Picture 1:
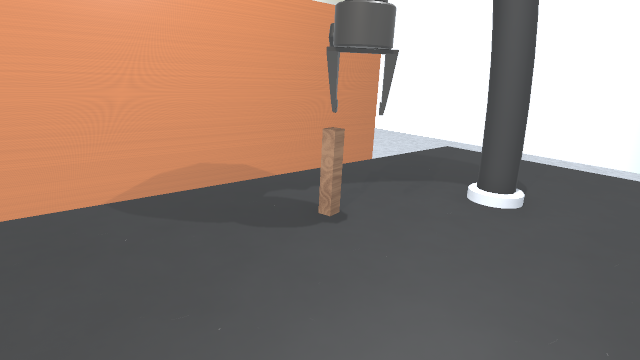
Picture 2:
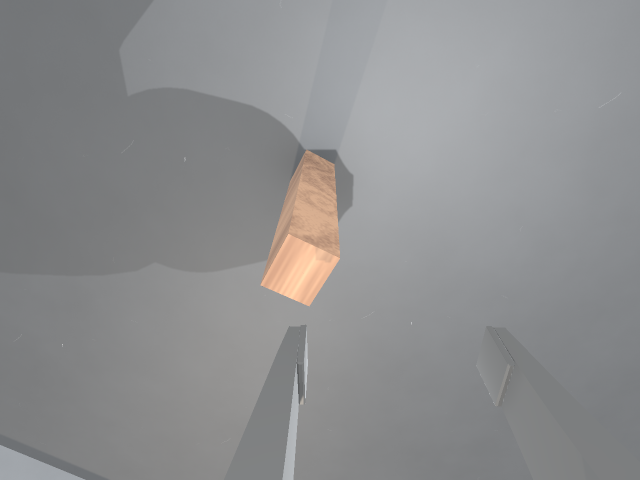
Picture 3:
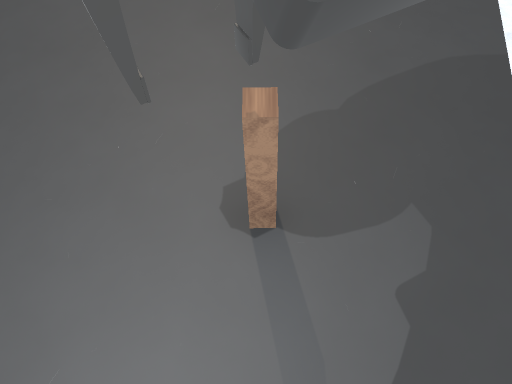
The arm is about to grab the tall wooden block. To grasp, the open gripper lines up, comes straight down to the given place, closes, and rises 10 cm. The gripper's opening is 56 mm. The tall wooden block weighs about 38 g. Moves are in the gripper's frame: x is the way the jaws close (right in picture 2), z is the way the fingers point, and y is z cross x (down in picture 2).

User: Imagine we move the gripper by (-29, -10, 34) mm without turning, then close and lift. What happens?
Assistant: It's held firmly, and lifts cleanly.
